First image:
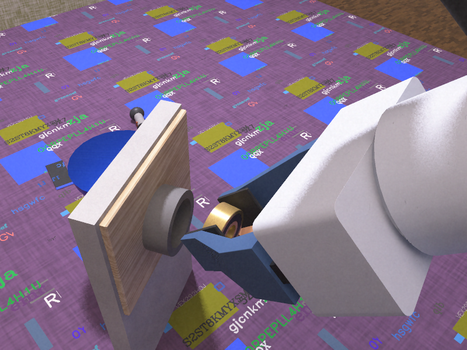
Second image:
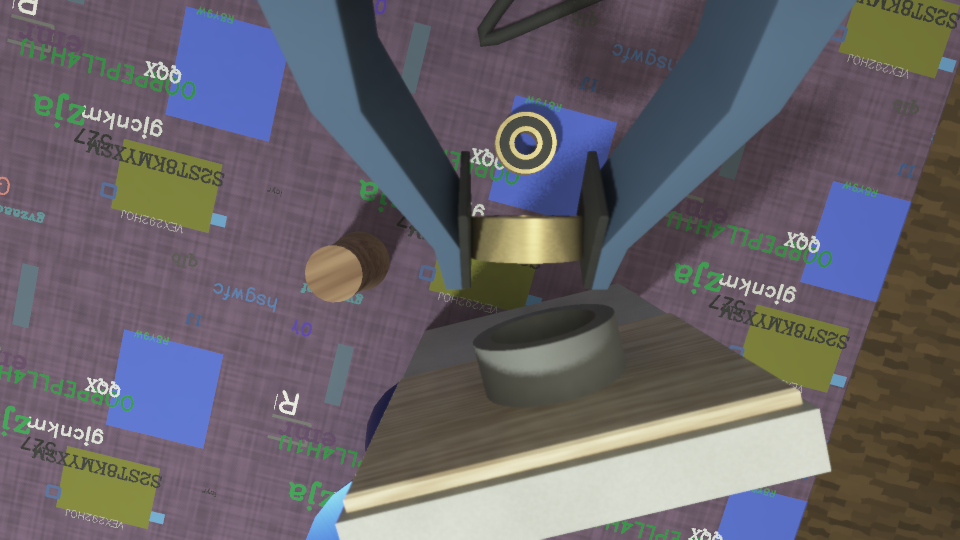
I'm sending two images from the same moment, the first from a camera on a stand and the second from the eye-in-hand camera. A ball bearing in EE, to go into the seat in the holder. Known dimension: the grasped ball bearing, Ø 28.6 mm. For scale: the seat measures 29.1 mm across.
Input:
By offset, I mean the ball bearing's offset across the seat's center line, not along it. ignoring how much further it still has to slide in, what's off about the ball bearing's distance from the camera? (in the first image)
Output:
it's too close
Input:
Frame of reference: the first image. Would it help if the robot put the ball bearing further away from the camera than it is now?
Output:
Yes
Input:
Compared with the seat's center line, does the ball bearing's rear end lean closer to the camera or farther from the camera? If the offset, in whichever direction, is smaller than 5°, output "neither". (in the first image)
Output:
closer
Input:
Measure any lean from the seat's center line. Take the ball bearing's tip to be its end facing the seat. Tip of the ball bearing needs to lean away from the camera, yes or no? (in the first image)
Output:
No
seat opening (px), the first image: (181, 223)
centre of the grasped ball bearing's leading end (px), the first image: (214, 225)
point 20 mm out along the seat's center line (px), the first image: (214, 232)
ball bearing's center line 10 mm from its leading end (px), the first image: (229, 233)
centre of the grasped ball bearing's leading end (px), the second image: (526, 257)
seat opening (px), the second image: (542, 325)
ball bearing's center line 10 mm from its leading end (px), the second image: (526, 218)
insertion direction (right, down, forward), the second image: [0.24, 0.96, 0.11]
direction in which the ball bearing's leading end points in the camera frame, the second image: [0.00, 0.99, 0.11]
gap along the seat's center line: 19.8 mm
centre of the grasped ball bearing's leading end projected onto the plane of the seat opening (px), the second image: (543, 330)
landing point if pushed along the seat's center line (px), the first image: (180, 216)
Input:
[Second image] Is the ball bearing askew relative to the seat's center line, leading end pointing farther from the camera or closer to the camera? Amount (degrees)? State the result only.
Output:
closer, 1°
